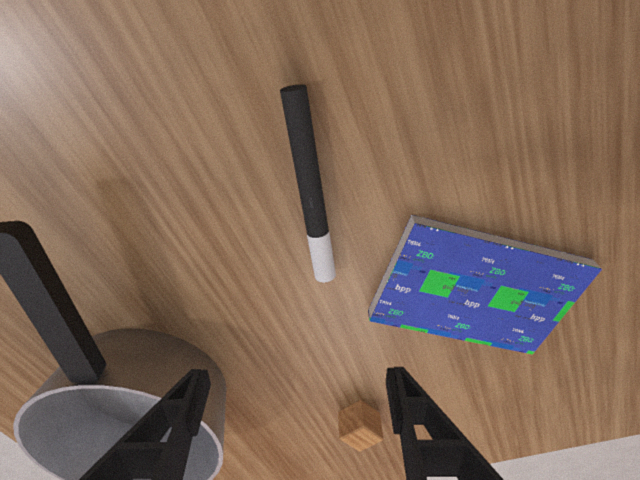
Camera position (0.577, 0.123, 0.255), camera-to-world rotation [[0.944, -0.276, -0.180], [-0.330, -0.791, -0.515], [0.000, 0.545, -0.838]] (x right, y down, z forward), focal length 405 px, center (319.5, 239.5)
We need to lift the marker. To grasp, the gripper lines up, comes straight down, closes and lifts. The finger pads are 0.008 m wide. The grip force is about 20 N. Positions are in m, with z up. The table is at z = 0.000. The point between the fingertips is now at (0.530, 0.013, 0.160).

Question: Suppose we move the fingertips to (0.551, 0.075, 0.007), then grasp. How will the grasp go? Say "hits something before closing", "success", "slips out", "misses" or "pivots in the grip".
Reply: success

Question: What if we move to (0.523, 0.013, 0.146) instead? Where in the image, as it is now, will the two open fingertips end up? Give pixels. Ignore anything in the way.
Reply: (201, 351) and (363, 349)

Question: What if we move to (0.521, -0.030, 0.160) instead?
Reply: (237, 445) and (388, 443)

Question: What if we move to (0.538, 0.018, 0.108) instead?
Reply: (245, 271) and (384, 269)

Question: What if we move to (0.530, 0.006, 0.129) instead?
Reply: (233, 328) and (380, 326)
